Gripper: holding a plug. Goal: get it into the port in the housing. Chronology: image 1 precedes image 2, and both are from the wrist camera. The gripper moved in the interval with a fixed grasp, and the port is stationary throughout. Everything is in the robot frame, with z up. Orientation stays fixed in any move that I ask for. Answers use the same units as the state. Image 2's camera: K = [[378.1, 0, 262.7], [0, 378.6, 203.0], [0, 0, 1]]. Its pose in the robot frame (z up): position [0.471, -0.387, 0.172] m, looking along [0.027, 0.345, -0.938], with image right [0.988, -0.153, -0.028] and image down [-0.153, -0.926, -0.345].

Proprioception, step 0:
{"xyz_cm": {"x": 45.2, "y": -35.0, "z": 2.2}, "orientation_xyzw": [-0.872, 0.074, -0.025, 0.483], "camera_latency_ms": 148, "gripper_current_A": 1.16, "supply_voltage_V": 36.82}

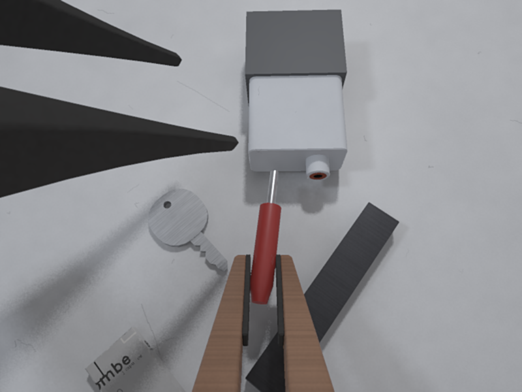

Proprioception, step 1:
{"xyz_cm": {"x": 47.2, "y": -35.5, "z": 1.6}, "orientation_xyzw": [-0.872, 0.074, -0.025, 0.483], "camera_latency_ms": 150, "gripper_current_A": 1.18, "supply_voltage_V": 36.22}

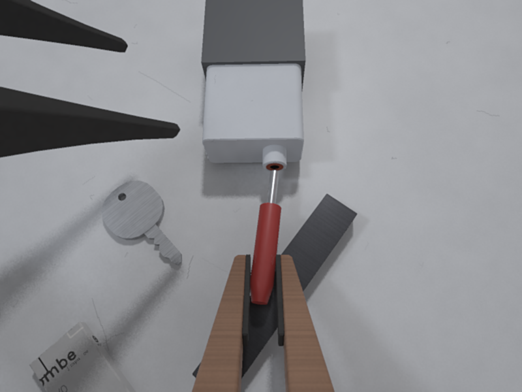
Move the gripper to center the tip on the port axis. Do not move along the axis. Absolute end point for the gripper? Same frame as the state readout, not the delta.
{"x": 47.2, "y": -35.5, "z": 1.6}

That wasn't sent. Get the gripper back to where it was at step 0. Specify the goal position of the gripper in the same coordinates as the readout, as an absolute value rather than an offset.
{"x": 45.2, "y": -35.0, "z": 2.2}

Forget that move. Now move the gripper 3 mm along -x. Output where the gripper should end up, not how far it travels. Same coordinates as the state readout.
{"x": 46.9, "y": -35.5, "z": 1.6}
